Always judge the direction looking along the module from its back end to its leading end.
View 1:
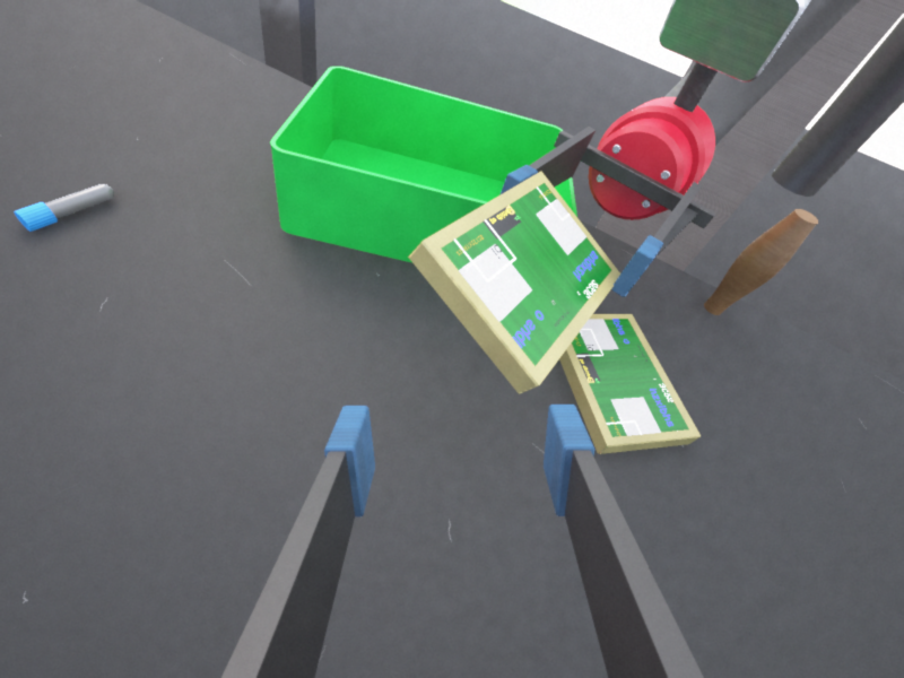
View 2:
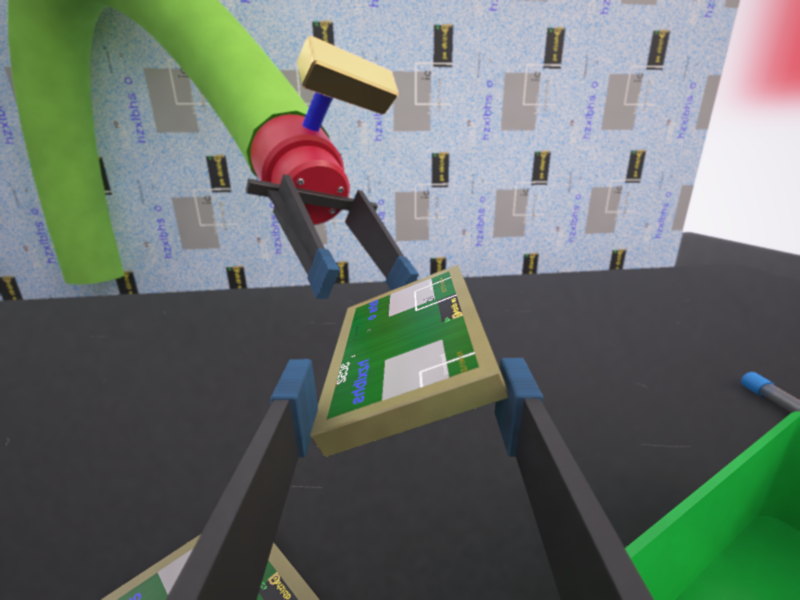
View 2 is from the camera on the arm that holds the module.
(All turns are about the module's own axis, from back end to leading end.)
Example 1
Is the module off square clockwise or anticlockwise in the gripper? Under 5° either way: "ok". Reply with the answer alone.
Anticlockwise
